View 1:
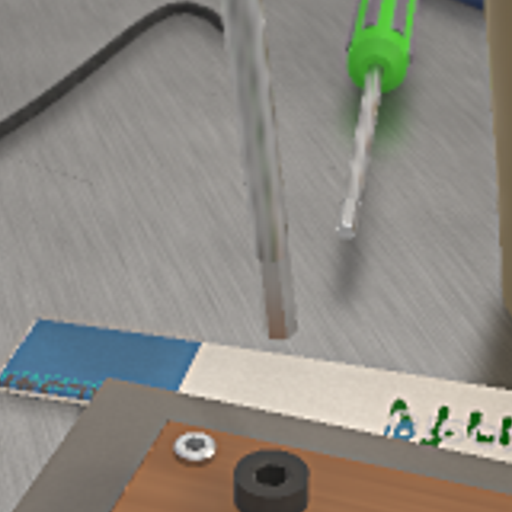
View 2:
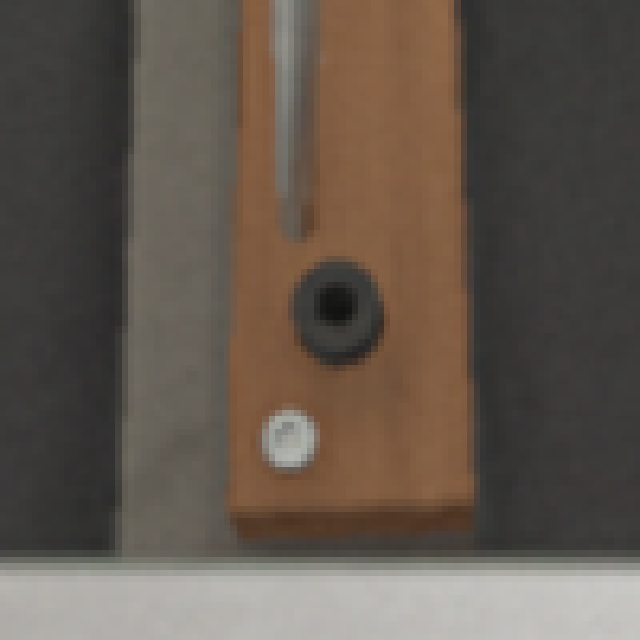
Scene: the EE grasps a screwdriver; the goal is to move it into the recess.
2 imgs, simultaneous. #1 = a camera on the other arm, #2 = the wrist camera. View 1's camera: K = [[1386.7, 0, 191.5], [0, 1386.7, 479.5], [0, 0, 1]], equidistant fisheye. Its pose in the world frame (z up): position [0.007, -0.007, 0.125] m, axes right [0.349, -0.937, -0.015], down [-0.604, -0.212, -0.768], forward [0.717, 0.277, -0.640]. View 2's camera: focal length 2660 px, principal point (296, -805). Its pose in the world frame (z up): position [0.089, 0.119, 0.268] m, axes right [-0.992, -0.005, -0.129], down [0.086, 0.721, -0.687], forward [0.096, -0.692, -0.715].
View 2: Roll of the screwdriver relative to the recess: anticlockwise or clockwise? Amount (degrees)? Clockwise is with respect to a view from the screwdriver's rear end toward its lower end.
Hard to tell from this view: probably between 6° anticlockwise and 41° anticlockwise. I'd look again from closer, or from another side.

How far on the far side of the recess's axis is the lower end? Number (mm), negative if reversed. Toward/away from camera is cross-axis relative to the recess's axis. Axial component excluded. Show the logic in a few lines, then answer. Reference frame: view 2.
View 2: lower end at (297, 223), recess at (335, 304)
View 1: lower end at (280, 331), recess at (271, 472)
Let g be the gap along the axis, d the offset away from view 2's camera, and s the offset to the right in view 2
s ≈ -1.1 mm
In view 2 it looks 7.0 mm out along the axis: 0.38 g + 0.93 d + 0.01 s = 7.0
In view 1 it looks 14.1 mm out along the axis: 0.77 g - 0.64 s = 14.1
Solving: g = 17.4 mm, d = 0.4 mm
Final answer: 0.4

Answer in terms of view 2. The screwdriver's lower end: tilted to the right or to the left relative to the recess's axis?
left
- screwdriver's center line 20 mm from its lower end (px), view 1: (260, 163)
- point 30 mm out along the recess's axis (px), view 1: (277, 226)
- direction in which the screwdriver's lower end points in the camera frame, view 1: [0.13, 0.70, 0.71]
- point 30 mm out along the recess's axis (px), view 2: (291, 160)
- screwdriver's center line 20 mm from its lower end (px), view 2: (297, 136)
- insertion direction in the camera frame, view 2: [0.13, 0.69, 0.72]
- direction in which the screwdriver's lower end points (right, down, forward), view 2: [0.00, 0.64, 0.77]
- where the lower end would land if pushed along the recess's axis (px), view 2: (322, 303)
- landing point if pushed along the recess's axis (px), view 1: (276, 466)
